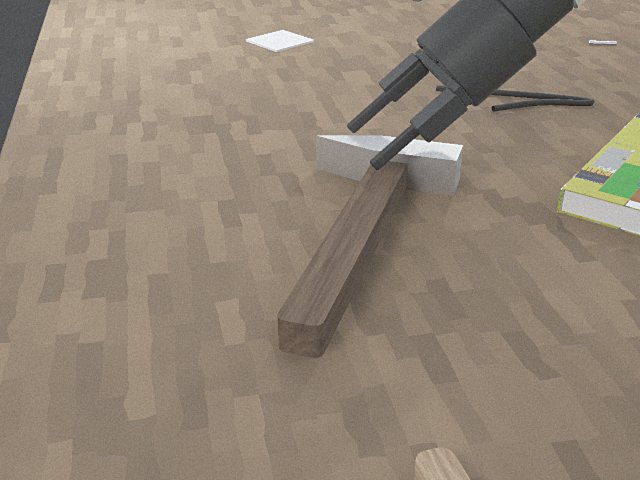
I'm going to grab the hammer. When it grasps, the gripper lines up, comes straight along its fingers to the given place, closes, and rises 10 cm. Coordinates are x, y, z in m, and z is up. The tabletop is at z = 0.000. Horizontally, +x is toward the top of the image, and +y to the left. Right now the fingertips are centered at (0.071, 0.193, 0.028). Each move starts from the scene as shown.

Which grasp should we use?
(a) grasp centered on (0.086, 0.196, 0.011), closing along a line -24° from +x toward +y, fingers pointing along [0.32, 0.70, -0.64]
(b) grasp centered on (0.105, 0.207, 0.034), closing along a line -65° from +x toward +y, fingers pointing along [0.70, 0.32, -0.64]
(a)
